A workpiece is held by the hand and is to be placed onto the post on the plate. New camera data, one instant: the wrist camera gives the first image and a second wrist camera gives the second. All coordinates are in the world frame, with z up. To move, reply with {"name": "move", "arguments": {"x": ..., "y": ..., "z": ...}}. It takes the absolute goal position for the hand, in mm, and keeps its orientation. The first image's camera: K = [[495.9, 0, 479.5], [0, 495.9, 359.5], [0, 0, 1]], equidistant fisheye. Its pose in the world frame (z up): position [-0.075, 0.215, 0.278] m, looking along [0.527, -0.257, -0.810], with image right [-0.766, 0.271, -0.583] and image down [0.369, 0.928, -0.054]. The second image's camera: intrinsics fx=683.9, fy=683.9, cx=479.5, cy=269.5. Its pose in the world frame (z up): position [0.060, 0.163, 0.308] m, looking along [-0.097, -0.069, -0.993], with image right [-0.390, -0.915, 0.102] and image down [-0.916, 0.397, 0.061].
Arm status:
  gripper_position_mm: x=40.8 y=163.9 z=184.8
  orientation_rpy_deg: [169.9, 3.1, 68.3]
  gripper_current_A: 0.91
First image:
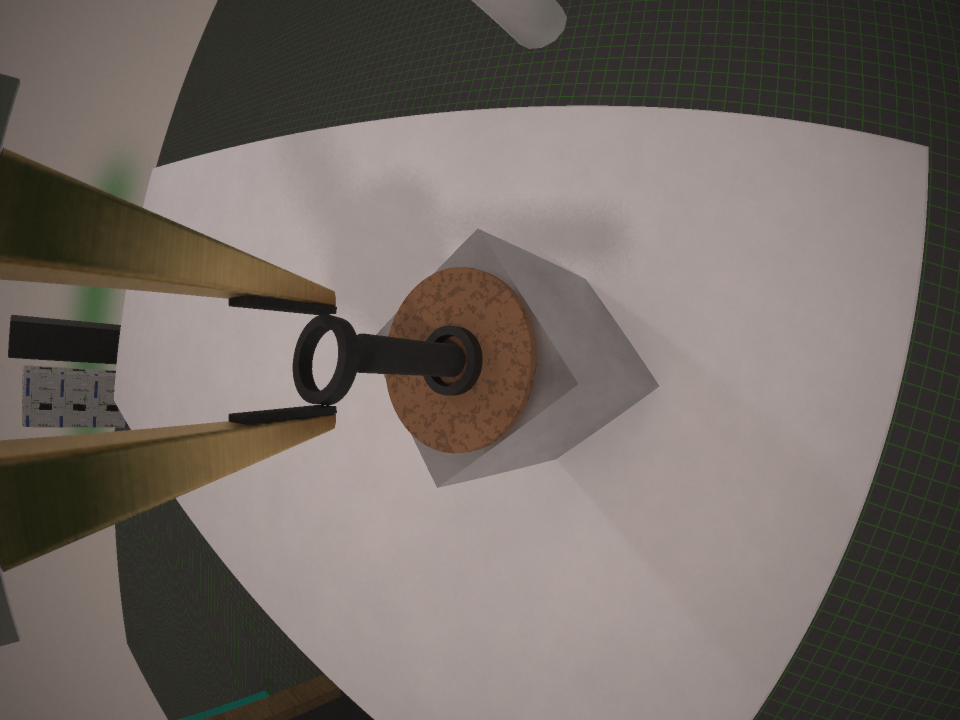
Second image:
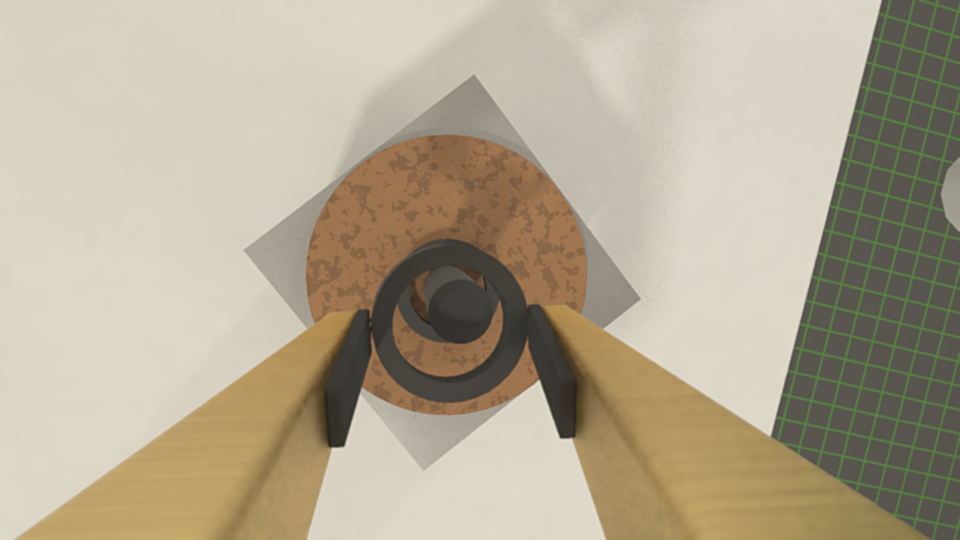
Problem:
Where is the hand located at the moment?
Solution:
x=40.8 y=163.9 z=184.8
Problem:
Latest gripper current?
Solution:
0.91 A
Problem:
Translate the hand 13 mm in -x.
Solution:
{"name": "move", "arguments": {"x": 27.8, "y": 163.9, "z": 184.8}}
